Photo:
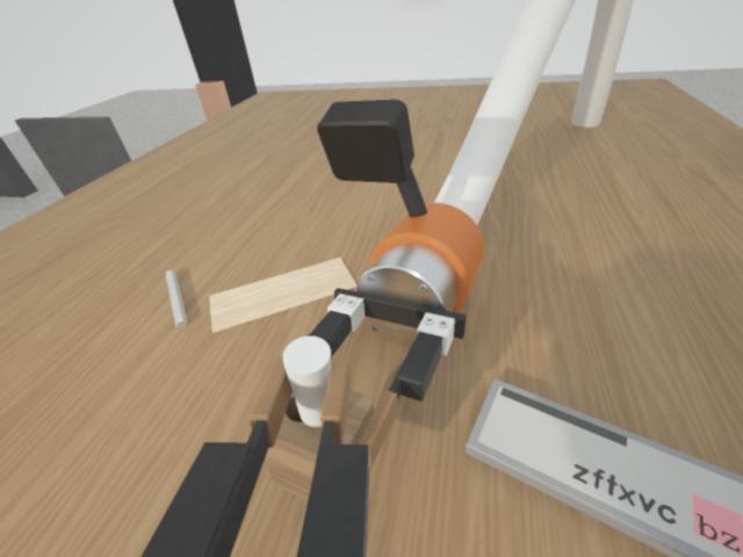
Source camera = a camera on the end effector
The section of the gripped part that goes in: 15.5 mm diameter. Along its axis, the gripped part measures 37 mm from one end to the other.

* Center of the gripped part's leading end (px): (317, 409)
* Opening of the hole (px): (303, 406)
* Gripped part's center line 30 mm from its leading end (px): (309, 366)
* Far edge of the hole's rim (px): (301, 392)
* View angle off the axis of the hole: 42°
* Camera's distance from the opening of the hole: 17.2 cm
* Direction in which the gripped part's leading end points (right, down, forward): [0.01, 0.76, 0.65]
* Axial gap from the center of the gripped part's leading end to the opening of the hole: 5 mm
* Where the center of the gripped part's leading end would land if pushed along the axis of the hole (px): (319, 417)
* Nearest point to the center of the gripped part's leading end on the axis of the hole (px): (302, 399)
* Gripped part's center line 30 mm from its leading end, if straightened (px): (308, 355)
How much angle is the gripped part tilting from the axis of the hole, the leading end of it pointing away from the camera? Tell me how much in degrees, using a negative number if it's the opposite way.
10
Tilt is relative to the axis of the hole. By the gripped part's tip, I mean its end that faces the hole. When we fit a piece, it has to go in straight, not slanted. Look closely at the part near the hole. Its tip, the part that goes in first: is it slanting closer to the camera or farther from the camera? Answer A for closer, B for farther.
B
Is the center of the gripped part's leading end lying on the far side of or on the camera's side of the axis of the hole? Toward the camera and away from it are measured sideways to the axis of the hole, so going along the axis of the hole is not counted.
Camera's side
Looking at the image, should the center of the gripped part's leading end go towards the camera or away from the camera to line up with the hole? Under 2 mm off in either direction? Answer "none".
Away
